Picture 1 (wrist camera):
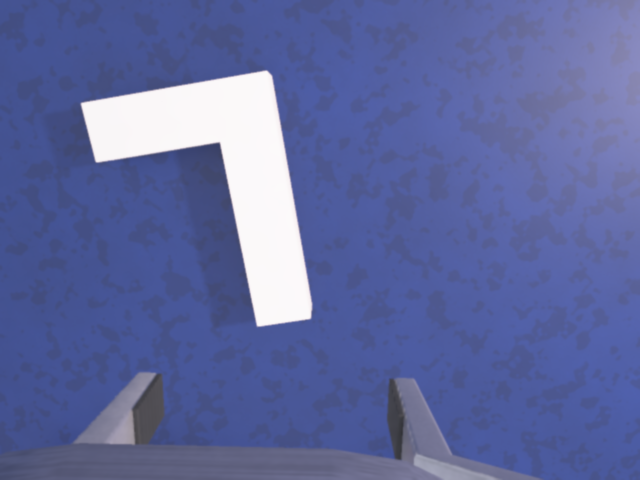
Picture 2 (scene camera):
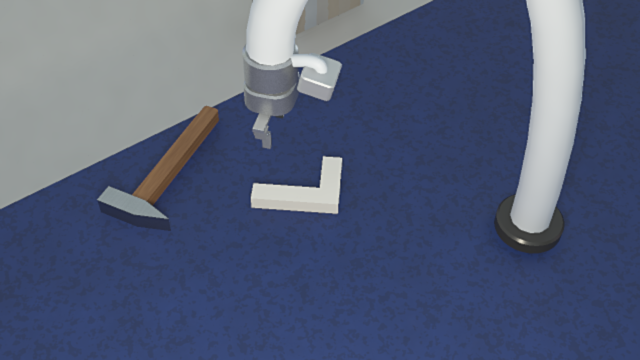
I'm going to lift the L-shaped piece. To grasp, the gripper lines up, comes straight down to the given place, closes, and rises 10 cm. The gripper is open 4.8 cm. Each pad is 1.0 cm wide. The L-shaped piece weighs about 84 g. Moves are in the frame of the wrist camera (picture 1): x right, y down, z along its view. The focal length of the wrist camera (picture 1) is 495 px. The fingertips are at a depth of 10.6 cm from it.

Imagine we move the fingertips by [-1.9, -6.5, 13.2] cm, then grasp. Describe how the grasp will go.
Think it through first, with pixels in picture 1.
Open fingertips: [211, 174] and [311, 176]
Their height above the table: 1.2 cm
Way in: clear.
The fingers overlap it by 0.8 cm from their tips.
Width at the pads: 2.8 cm
Once gripped, the pads press on it about 10° from head-on.
Weight: about 84 g
Center of mass: [229, 176], 1.4 cm horizontally from the middle of where it's gripped
The pads can hold that.
Answer: It's held firmly, and lifts cleanly.

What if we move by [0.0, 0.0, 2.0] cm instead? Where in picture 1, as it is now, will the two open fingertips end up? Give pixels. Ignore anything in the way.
[188, 369] and [377, 373]

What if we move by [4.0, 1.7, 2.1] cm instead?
[343, 435] and [530, 439]
